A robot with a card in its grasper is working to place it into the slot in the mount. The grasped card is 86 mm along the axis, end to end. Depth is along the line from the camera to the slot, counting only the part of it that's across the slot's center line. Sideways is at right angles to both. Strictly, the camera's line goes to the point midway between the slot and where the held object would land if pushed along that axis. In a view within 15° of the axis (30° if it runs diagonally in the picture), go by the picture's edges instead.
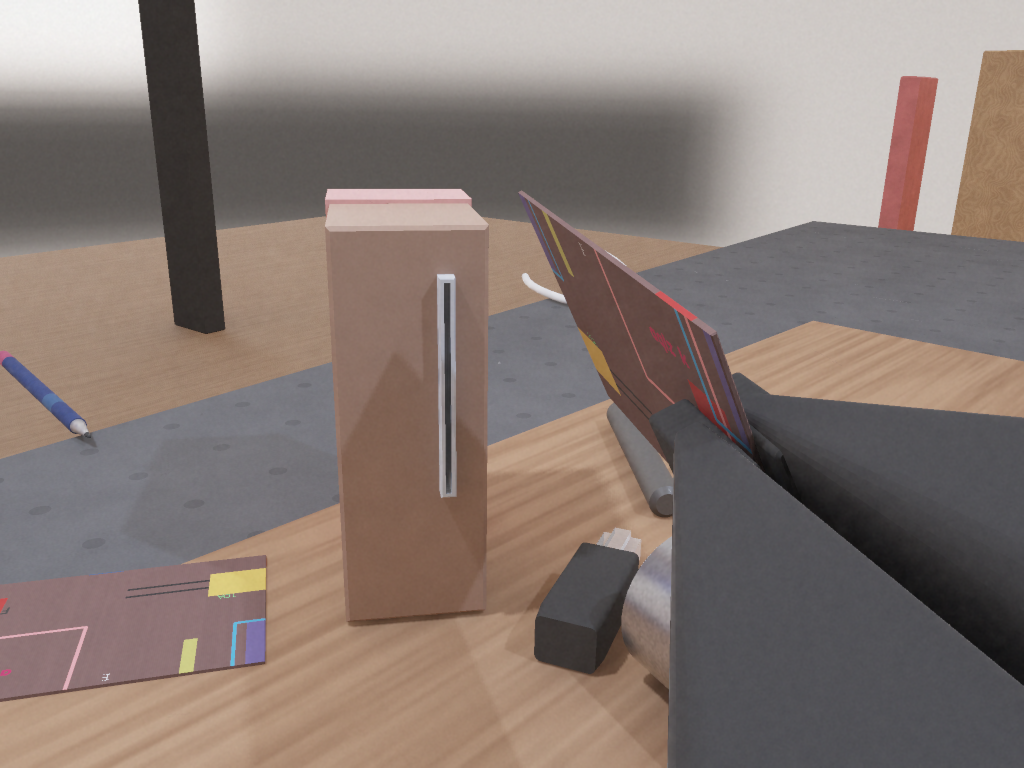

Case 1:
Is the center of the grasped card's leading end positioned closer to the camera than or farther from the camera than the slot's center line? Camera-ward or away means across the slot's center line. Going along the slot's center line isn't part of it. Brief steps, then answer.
Tip at (567, 299), slot at (448, 392)
Gap along the axis ≈ 16.7 mm
Pushed straight in, it lands at (551, 283)
Its miss has a component of 42.0 px closer to the camera
Scale that way ≈ 3.92 px/mm
Offset = 42.0 / 3.92 = 10.7 mm
So: Closer
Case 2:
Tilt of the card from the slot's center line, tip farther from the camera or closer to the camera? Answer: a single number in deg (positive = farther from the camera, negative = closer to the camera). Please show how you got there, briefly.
Tip at (567, 299)
50 mm back along its center line: (660, 389)
If it were straight, that would be at (636, 367)
The difference has a component of 33.1 px farther from the camera
At about 5.35 px/mm, that's 33.1 / 5.35 = 6.2 mm
Its tail end leans asin(6.2 / 50) = 7° that way, so its tip points closer to the camera
So: -7
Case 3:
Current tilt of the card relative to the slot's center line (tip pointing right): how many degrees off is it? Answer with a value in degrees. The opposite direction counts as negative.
-2
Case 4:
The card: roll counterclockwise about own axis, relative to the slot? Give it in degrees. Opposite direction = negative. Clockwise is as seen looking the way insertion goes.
+26
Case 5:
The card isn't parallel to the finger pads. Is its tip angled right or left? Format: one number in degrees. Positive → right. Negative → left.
-4
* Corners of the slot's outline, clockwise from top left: (443, 286), (450, 286), (451, 490), (445, 491)
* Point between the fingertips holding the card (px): (709, 431)
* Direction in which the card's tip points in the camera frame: [-0.26, -0.39, 0.88]
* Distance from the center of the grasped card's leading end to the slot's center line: 36.5 mm
